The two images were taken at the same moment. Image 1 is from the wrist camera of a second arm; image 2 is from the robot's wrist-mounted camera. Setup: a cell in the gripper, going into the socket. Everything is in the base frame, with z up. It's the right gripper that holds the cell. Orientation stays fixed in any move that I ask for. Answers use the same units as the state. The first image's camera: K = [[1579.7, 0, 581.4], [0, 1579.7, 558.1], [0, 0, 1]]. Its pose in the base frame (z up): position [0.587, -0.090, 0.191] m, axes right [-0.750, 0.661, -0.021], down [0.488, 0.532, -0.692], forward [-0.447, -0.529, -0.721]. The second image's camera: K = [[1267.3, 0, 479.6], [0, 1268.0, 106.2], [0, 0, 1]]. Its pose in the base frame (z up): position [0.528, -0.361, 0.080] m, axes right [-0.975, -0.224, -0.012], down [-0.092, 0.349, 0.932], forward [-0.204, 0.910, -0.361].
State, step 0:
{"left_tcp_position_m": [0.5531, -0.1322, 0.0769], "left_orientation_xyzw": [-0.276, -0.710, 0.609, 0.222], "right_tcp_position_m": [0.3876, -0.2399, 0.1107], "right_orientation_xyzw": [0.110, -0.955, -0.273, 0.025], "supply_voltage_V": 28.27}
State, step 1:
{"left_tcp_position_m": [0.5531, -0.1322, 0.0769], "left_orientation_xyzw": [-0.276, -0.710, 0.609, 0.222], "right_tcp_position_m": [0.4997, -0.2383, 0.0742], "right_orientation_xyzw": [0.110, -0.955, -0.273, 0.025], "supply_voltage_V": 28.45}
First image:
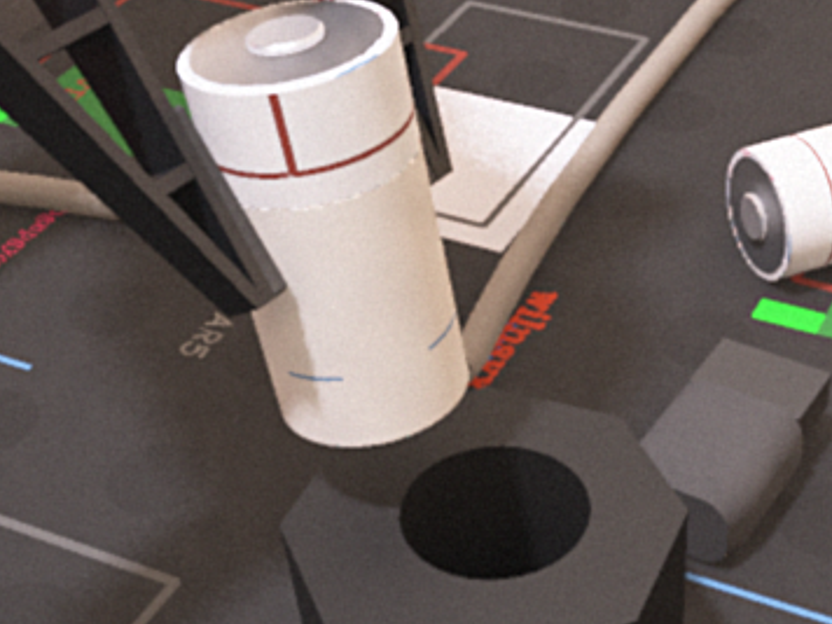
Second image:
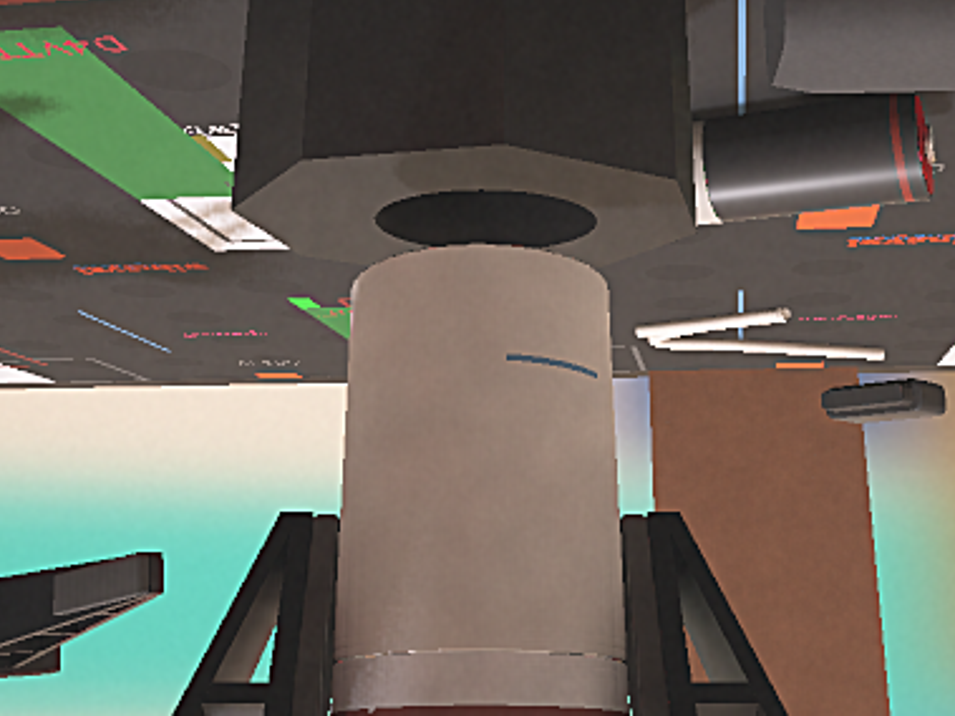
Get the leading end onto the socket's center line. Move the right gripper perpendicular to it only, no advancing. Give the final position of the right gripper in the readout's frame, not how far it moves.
[0.4948, -0.2195, 0.0742]
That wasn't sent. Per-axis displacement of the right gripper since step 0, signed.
[0.1121, 0.0016, -0.0365]
